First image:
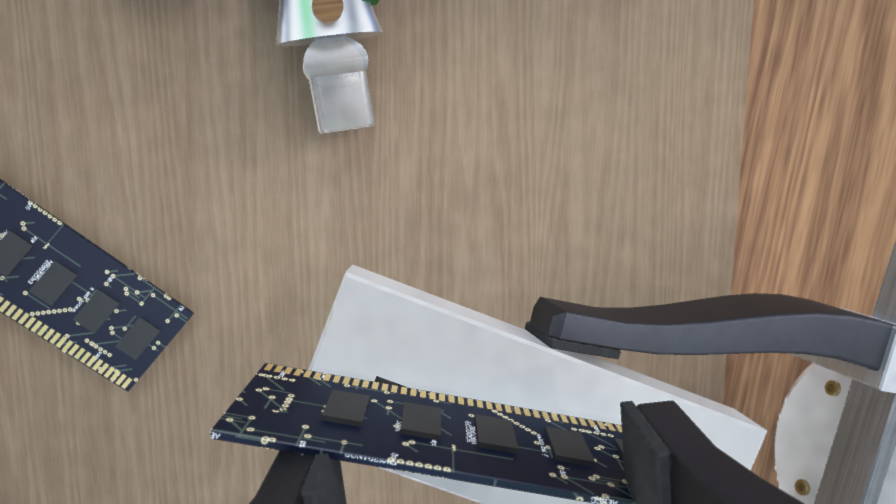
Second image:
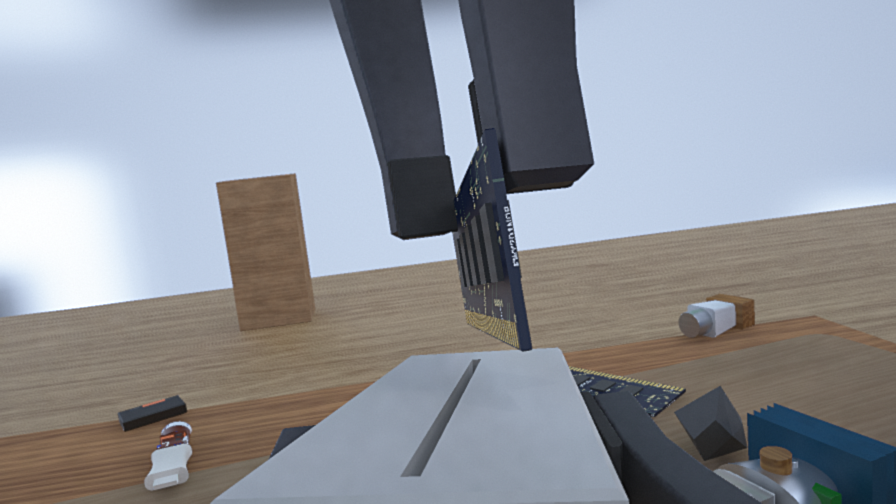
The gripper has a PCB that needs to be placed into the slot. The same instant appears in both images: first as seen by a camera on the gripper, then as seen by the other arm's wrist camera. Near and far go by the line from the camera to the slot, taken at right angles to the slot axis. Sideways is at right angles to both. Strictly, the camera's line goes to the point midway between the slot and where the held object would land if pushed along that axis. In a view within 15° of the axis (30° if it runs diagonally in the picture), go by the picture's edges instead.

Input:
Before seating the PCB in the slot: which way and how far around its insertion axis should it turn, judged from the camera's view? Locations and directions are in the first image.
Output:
clockwise 11°

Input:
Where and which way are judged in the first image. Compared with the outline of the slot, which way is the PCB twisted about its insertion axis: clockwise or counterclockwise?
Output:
It's twisted counterclockwise.

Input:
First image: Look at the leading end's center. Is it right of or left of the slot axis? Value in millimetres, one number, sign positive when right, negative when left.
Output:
-14.1

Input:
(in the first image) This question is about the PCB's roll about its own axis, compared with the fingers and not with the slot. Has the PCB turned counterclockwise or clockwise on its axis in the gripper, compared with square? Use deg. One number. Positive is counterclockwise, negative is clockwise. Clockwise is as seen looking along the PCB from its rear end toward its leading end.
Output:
-17

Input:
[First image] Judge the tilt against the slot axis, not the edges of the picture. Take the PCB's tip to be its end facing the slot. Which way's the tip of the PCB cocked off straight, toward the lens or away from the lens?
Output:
Toward

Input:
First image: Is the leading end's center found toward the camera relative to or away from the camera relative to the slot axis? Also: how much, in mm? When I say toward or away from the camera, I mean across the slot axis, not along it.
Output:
19.5 mm toward

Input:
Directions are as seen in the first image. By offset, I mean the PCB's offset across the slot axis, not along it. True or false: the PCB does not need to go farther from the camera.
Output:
False
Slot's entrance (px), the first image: (548, 443)
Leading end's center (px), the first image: (461, 400)
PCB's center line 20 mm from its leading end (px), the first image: (465, 445)
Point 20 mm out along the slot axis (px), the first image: (570, 483)
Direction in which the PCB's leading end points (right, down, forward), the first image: [-0.02, -0.16, 0.99]
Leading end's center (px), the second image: (489, 333)
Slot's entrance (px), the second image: (456, 394)
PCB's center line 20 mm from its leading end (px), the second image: (473, 236)
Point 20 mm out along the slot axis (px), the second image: (448, 273)
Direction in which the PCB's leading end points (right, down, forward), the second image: [0.16, 0.99, -0.06]
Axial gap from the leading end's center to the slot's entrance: 7.6 mm
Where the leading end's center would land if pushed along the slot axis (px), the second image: (491, 370)
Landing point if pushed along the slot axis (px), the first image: (459, 389)

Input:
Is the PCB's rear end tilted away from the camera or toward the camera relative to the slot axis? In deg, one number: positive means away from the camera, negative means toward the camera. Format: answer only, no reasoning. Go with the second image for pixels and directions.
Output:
+1

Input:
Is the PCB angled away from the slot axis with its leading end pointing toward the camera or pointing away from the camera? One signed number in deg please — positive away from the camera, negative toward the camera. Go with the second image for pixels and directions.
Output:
-1
